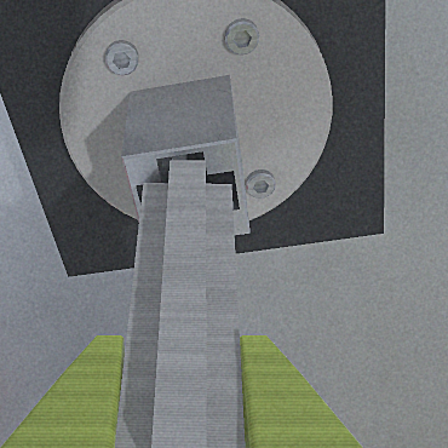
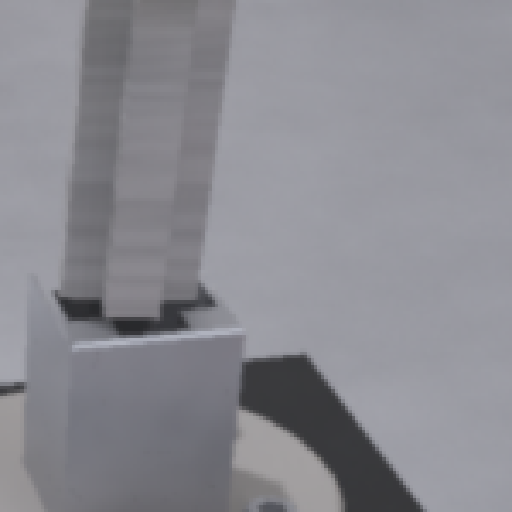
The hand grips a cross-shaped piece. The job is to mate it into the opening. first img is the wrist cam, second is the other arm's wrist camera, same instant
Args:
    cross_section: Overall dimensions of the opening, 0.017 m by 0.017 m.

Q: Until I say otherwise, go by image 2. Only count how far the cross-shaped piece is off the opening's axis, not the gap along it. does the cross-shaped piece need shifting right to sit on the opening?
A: yes
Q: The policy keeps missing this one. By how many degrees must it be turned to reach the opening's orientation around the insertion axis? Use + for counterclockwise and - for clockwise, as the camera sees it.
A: 10°
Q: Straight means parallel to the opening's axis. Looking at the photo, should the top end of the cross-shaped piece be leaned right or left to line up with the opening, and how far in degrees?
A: Left, 2°
